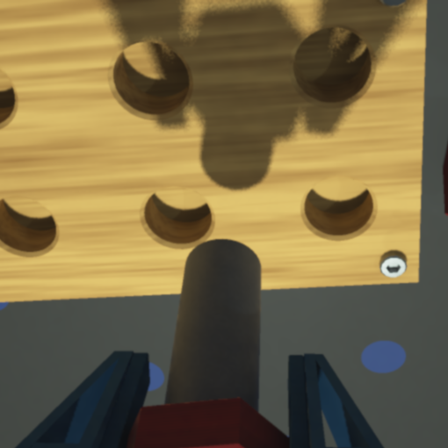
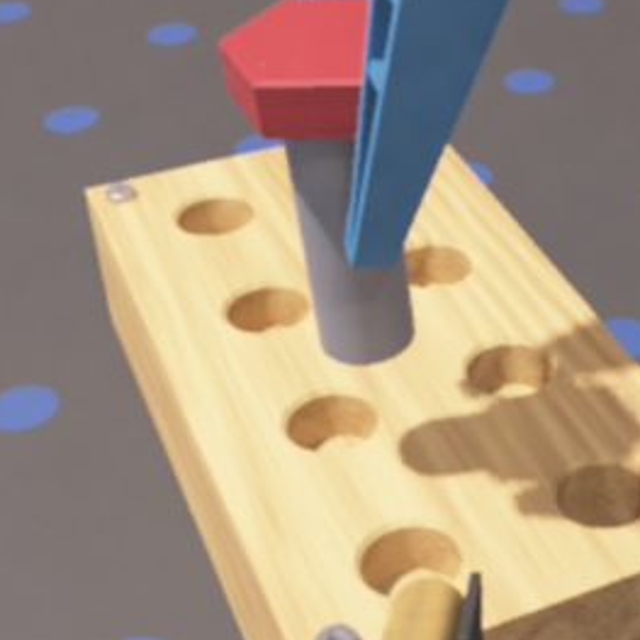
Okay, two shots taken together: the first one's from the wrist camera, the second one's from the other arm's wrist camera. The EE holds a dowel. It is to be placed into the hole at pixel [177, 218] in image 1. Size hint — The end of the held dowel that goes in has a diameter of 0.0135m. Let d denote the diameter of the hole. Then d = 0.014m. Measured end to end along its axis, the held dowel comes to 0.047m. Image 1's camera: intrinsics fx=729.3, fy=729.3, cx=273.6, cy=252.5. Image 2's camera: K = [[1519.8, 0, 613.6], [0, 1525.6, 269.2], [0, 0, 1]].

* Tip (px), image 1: [223, 269]
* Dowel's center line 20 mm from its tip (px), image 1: [216, 351]
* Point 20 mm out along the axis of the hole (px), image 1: [161, 277]
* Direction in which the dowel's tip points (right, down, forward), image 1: [0.00, -0.62, 0.78]
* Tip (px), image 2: [367, 334]
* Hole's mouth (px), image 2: [331, 418]
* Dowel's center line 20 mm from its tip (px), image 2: [349, 216]
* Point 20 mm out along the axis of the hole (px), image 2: [319, 311]
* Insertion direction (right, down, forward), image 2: [-0.01, 0.83, 0.56]
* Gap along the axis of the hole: 23 mm
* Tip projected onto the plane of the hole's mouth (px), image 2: [379, 459]
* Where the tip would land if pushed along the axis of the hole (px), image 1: [233, 201]
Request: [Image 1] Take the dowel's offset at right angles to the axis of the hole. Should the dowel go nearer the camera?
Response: No
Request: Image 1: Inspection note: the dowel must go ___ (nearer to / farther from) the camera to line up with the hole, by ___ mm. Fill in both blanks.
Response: Farther from, 7 mm
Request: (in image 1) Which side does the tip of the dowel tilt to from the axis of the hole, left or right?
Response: Left
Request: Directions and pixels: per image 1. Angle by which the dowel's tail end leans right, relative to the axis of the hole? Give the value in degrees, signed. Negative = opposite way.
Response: 3
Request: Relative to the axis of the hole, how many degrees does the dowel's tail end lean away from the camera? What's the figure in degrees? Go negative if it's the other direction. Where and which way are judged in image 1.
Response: 3
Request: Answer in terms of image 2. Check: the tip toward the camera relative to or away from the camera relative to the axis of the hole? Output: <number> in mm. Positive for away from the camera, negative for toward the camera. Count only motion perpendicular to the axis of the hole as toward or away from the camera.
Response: -11
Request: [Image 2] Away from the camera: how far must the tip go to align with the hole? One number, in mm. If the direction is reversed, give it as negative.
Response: 11
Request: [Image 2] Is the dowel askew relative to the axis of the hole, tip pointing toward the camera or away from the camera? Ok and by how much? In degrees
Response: Away, 3 degrees
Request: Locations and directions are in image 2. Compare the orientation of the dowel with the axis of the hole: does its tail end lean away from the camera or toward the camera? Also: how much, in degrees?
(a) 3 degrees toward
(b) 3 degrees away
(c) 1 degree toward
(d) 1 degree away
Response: a
